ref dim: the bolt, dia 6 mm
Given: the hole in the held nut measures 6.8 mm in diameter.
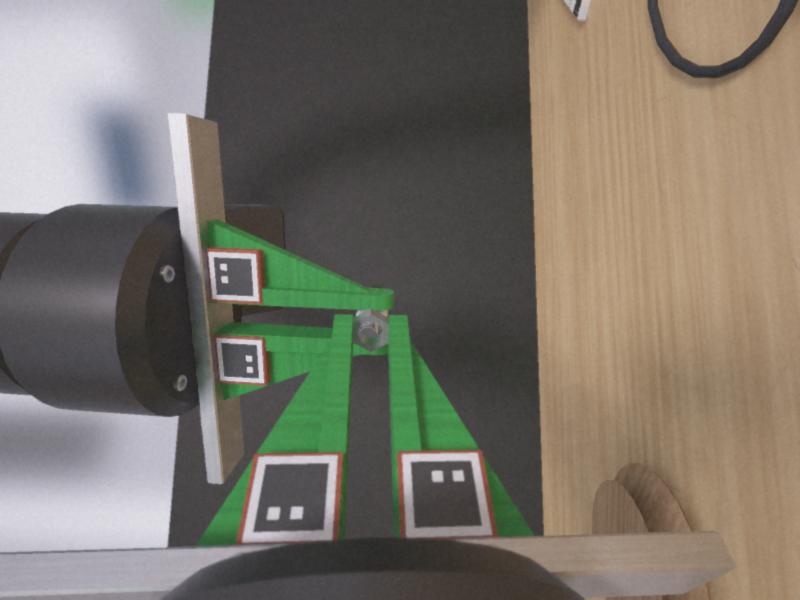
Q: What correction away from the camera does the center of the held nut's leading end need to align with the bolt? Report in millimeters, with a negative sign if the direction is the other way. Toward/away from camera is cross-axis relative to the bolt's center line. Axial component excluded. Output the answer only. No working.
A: 4.8
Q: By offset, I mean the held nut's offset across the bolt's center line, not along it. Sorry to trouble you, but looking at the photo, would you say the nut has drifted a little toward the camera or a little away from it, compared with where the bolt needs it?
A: toward
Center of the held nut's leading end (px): (370, 326)
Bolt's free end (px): (368, 336)
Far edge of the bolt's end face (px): (366, 345)
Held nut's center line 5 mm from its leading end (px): (370, 333)
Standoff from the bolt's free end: 4.6 mm
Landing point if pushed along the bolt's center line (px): (371, 321)
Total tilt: 4.8 degrees
